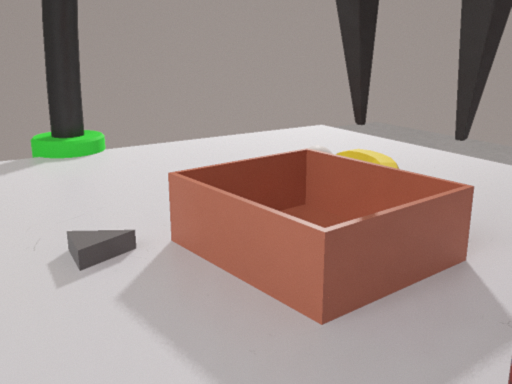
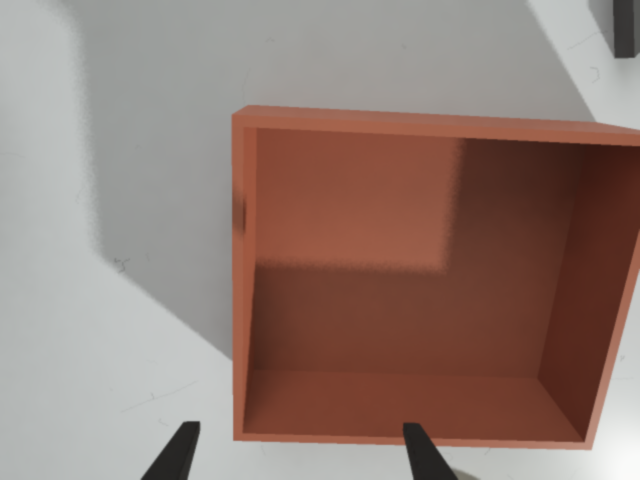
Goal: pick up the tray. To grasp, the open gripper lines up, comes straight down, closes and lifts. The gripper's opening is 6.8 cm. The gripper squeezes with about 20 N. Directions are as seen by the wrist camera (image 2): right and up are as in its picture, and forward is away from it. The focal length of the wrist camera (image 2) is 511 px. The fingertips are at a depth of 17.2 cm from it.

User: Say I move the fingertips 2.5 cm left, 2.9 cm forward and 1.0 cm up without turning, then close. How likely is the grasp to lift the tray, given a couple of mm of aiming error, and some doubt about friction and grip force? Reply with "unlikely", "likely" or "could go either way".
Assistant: unlikely
